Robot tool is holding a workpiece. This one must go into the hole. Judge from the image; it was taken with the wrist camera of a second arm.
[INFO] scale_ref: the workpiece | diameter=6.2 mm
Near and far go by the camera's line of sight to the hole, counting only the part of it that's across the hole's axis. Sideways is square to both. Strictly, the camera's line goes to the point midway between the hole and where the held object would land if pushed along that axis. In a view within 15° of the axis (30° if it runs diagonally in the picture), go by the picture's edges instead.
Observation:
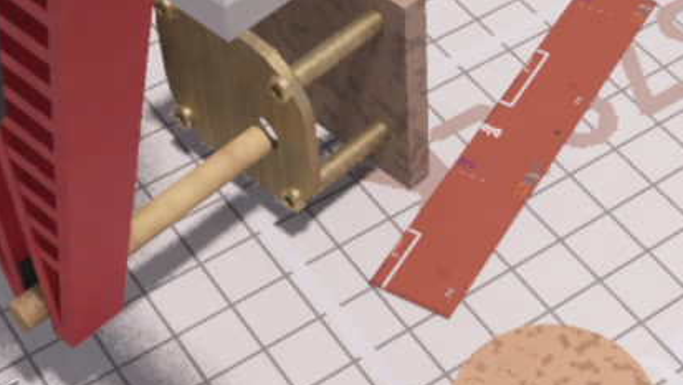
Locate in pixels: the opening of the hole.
(263, 132)
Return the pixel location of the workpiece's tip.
(260, 139)
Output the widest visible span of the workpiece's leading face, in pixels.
31 px
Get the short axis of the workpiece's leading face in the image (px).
13 px
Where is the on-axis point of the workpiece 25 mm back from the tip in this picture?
(162, 212)
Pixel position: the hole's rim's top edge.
(251, 115)
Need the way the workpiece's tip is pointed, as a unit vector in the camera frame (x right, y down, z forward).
[0.68, -0.51, 0.52]
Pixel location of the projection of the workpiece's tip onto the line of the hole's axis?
(259, 135)
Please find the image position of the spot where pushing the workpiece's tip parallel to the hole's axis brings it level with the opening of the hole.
(265, 135)
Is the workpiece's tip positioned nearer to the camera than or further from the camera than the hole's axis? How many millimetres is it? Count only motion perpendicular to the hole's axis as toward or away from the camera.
0 mm
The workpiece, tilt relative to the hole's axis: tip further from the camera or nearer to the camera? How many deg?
0°
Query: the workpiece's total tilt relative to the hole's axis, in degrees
0°
